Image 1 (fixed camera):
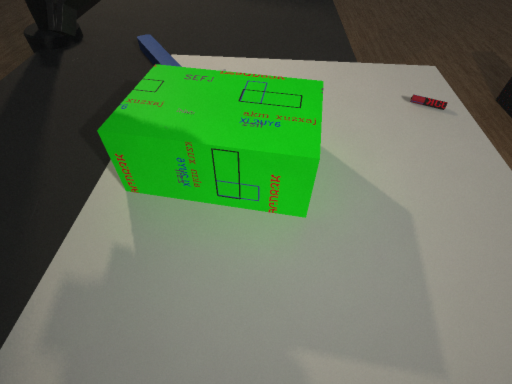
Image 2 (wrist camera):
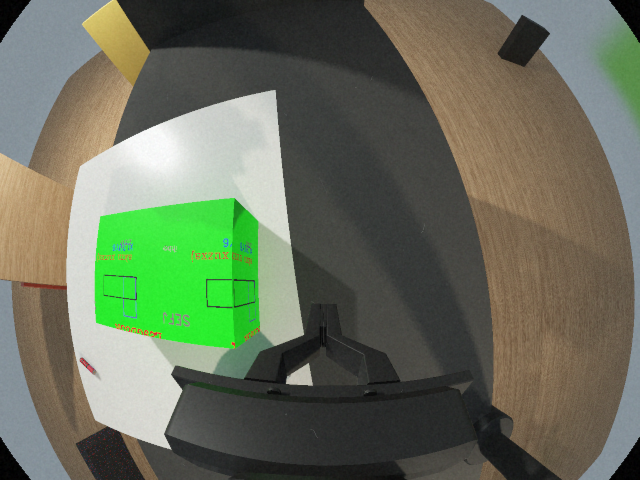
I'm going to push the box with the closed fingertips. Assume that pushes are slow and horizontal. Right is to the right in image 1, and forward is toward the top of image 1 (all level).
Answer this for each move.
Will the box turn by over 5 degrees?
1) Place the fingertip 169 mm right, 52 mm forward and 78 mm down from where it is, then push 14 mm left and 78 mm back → No
